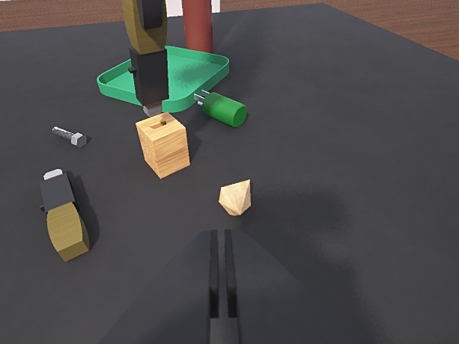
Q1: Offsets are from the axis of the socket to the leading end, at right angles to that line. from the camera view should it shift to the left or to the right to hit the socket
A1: to the right

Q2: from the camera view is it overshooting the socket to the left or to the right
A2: to the left

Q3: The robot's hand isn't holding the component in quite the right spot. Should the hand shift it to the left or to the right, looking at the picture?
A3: It should shift it to the right.

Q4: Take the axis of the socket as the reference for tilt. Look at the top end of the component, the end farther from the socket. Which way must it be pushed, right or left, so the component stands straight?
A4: Left

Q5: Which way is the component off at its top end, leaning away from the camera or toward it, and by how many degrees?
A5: Toward the camera, 5°

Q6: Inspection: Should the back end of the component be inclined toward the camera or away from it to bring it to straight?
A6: The back end should be inclined 5° away from the camera.

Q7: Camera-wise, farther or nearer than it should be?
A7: Nearer

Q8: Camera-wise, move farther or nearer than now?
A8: Farther

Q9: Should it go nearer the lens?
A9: No
